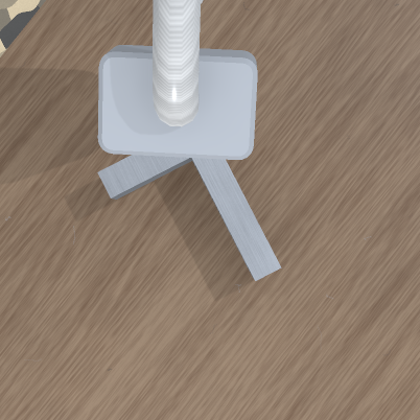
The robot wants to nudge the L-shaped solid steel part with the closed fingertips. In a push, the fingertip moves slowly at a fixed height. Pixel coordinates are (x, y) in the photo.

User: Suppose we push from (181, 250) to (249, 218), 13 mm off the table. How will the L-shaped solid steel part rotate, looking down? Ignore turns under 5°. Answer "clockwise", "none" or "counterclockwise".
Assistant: counterclockwise
